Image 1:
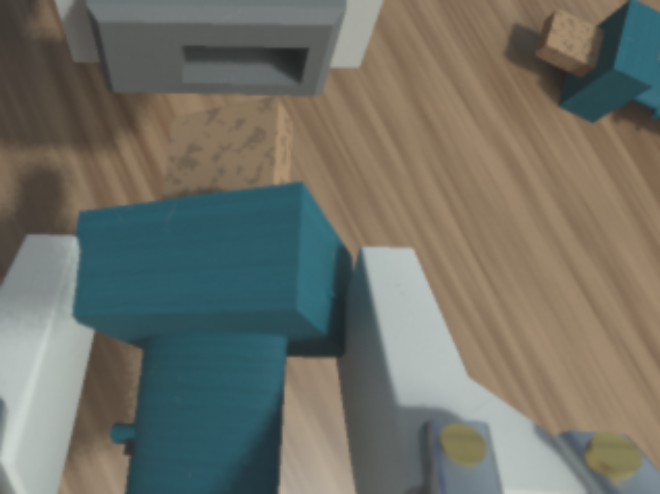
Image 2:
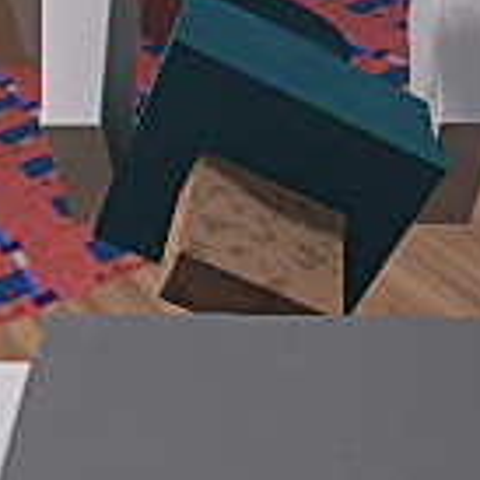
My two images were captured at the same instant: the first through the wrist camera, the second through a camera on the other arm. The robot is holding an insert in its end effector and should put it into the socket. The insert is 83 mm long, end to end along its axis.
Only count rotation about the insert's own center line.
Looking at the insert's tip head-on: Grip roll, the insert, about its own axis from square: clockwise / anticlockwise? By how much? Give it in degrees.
clockwise, 25.5°
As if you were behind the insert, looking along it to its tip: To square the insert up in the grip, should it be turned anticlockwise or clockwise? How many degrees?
clockwise, 25.5°
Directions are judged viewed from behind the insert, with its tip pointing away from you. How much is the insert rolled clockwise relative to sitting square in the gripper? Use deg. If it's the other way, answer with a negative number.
-25.5
